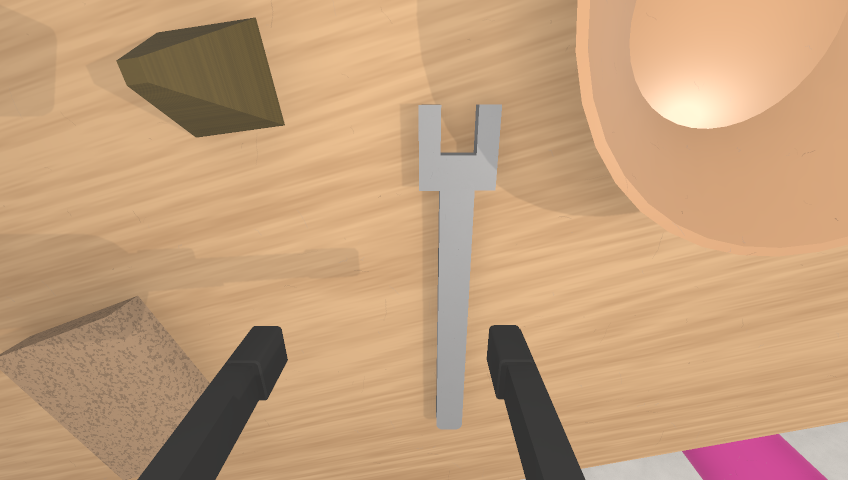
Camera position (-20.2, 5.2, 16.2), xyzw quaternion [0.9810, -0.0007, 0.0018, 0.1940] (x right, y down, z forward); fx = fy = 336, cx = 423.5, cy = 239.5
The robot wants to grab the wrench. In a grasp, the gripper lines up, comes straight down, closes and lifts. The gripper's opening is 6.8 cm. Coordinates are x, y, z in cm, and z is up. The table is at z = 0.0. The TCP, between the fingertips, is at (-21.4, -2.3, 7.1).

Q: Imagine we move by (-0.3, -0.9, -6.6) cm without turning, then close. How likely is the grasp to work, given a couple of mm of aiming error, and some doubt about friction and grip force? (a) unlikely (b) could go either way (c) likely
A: a

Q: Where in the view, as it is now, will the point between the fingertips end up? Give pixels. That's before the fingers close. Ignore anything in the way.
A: (394, 274)

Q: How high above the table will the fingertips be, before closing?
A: 0.5 cm
